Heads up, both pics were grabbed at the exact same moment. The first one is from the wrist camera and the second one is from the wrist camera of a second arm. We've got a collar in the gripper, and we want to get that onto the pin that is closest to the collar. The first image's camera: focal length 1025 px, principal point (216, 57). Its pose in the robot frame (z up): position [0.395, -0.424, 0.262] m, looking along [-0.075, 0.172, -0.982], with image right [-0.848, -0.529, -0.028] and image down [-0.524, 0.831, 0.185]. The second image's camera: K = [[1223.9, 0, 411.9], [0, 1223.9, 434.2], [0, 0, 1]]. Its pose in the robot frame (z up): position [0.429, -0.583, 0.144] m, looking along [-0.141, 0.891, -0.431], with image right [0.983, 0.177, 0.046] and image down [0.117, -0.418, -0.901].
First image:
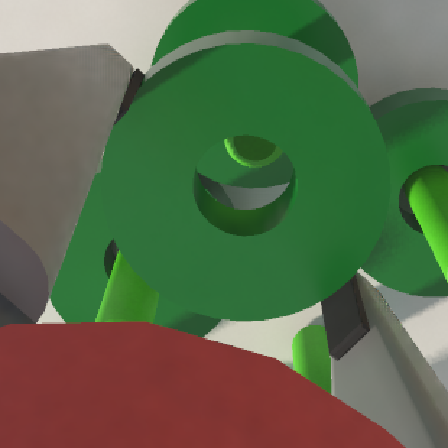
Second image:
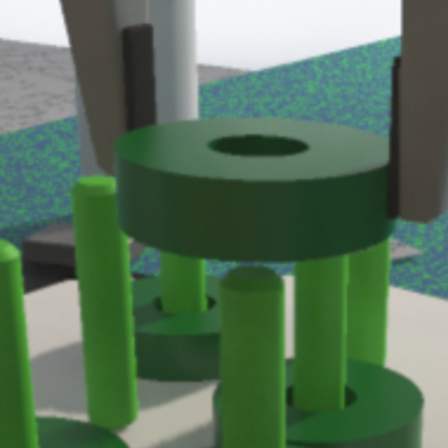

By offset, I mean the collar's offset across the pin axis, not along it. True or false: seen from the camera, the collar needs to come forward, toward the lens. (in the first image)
True
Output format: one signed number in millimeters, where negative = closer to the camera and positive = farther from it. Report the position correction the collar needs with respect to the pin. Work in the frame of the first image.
-2
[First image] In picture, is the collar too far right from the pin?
No
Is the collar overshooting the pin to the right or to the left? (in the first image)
left
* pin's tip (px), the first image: (255, 139)
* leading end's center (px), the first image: (245, 163)
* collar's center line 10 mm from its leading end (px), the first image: (245, 180)
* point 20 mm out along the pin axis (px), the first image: (256, 171)
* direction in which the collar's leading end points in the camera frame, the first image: [0.03, -0.19, 0.98]
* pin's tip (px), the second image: (252, 272)
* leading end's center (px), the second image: (259, 221)
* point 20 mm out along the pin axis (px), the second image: (250, 159)
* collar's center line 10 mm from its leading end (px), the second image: (258, 165)
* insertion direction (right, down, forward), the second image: [-0.05, 0.90, 0.43]
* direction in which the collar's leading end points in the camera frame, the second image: [-0.04, 0.90, 0.43]
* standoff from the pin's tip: 9 mm
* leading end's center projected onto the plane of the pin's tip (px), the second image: (259, 268)
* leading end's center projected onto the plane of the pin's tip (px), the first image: (245, 150)
